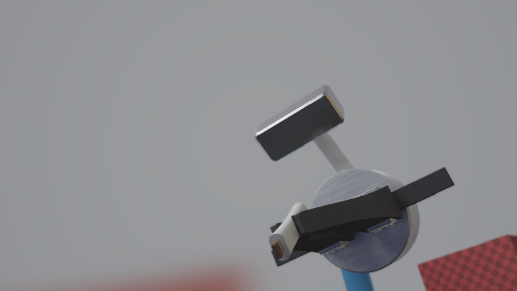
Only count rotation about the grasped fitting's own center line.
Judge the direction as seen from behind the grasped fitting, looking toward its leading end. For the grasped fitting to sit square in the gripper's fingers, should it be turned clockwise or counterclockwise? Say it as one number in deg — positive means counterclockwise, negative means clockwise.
-8.3
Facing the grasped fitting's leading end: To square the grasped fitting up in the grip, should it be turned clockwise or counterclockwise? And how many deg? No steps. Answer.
8.3 degrees counterclockwise
